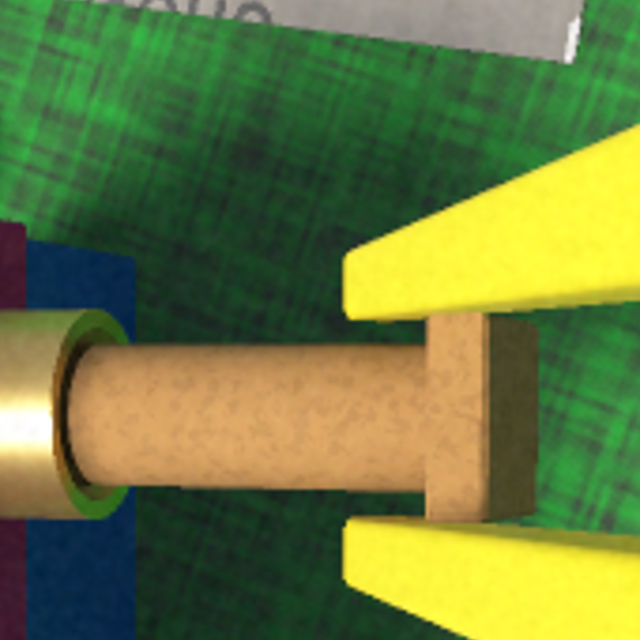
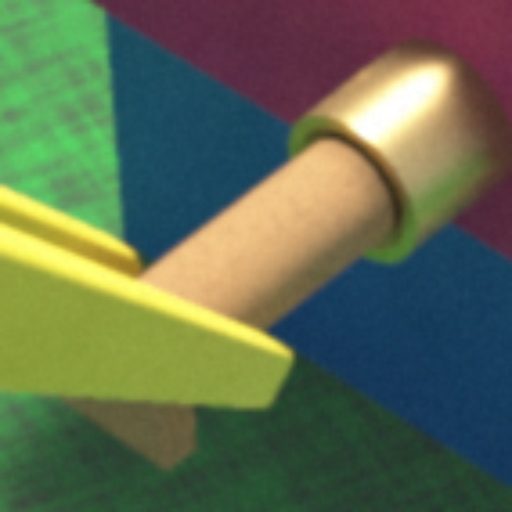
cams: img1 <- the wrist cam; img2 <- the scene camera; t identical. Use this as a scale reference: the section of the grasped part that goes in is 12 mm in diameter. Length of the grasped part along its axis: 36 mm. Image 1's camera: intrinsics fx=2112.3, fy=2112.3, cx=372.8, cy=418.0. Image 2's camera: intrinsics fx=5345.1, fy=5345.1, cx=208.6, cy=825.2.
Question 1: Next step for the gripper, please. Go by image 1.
It's lined up and straight, so push it straight in.
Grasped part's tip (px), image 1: [100, 414]
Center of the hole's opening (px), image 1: [98, 414]
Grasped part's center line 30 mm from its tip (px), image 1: [437, 418]
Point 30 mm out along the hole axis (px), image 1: [435, 414]
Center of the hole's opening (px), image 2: [352, 189]
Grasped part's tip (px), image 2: [350, 190]
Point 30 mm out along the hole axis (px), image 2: [152, 346]
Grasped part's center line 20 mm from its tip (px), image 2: [217, 292]
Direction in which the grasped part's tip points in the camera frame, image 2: [0.69, -0.57, 0.44]
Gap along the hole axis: 0.2 mm
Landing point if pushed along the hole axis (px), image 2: [352, 189]
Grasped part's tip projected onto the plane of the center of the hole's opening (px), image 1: [98, 414]
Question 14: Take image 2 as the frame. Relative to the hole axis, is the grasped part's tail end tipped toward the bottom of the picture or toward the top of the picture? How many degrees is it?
Up, 1 degree
